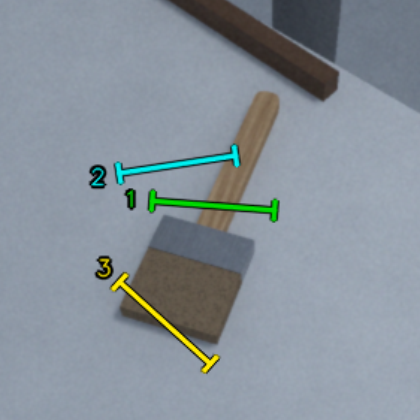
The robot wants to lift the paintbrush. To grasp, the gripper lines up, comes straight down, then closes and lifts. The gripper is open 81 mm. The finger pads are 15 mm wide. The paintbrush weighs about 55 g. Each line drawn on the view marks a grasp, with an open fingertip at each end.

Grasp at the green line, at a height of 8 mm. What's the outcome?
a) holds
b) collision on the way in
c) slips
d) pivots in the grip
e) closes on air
a
